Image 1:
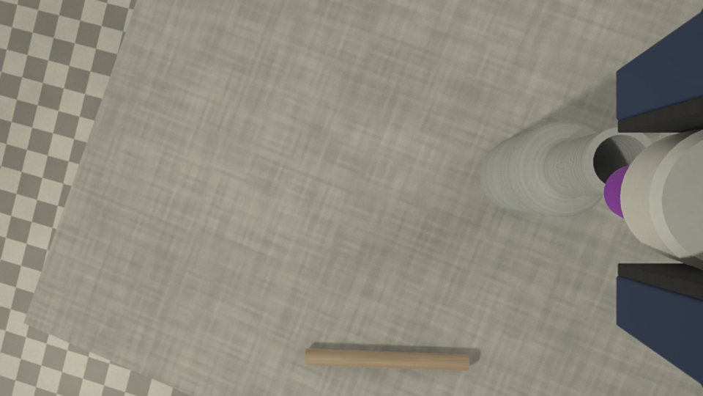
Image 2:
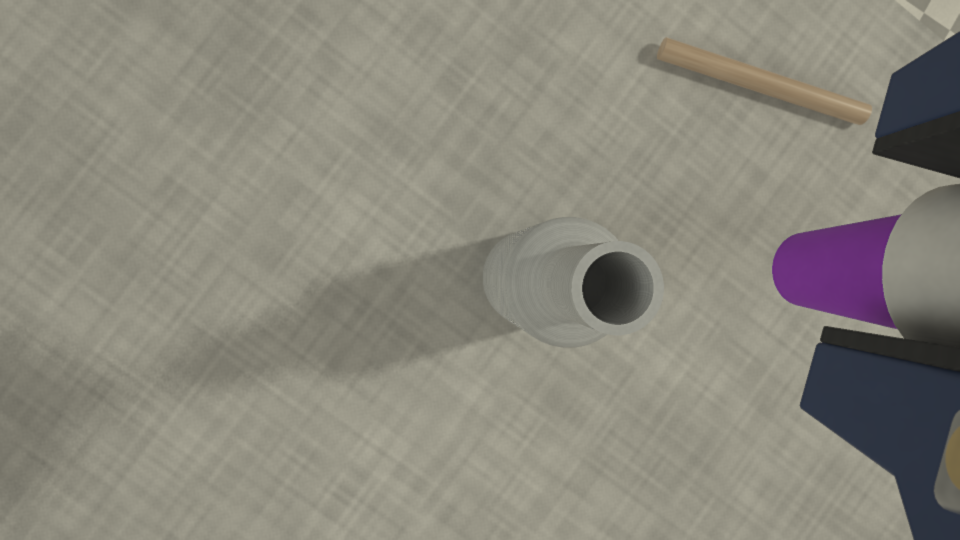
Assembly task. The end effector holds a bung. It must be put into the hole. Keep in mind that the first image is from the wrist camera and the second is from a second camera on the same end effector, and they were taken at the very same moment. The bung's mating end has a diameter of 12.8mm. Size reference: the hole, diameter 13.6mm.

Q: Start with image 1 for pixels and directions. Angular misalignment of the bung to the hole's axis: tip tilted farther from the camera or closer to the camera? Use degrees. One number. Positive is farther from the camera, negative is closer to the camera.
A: 8
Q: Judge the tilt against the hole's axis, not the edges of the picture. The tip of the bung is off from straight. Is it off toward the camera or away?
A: away
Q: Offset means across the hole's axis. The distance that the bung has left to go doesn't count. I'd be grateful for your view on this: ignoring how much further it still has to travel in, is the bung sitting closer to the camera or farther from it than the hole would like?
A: closer
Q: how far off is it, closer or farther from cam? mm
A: closer, 14 mm
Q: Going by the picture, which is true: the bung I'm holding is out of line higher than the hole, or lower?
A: lower
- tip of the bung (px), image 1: x=633, y=192
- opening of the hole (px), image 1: x=620, y=161
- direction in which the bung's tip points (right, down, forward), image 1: [0.22, -0.04, 0.97]
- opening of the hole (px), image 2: x=618, y=288
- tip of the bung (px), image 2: x=804, y=269
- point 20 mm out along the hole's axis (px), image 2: x=658, y=293
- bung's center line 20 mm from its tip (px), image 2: x=945, y=273
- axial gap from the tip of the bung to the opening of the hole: 33 mm
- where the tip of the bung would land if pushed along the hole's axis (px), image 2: x=697, y=268
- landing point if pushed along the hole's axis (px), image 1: x=564, y=191
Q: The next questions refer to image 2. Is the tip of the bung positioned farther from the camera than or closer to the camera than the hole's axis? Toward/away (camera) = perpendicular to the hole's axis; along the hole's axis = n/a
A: farther
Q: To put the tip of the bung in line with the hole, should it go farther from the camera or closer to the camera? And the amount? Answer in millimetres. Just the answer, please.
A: closer, 15 mm
